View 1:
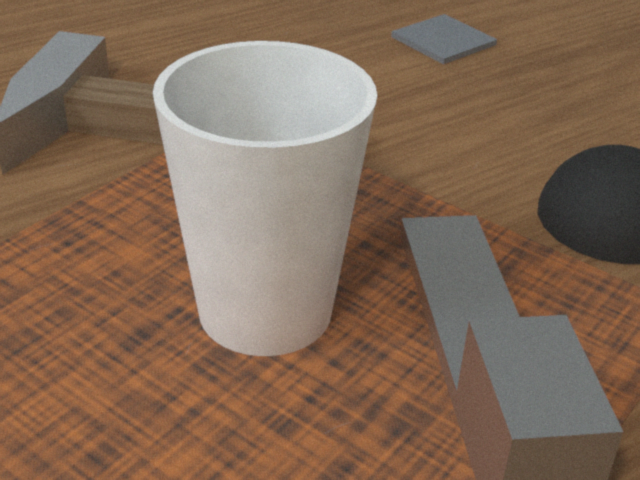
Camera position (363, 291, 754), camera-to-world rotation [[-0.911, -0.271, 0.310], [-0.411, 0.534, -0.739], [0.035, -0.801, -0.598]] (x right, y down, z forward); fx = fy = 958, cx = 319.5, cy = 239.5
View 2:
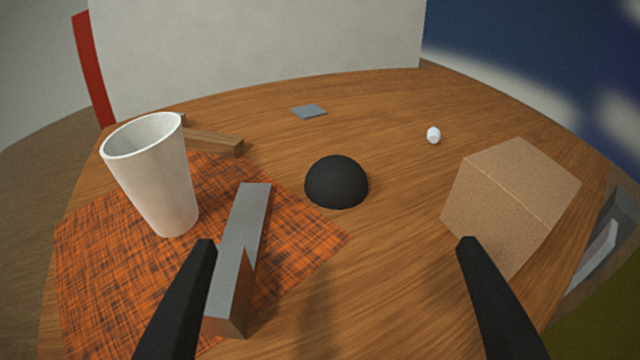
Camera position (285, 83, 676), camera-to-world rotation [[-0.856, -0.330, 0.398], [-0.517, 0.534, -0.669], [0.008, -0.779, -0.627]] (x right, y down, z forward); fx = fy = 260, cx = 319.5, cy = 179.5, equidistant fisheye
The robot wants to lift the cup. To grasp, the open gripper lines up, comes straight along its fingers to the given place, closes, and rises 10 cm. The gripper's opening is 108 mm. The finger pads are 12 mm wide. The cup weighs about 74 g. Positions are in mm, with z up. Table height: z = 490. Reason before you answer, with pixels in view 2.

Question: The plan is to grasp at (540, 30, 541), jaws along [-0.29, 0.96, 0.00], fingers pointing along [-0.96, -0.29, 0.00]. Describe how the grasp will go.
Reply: Open fingertips: (100, 207) and (165, 145)
Their height above the table: 51 mm
Way in: clear.
Between the pads: nothing. They close 7 mm short of it.
Answer: The fingers miss it, and close on air.
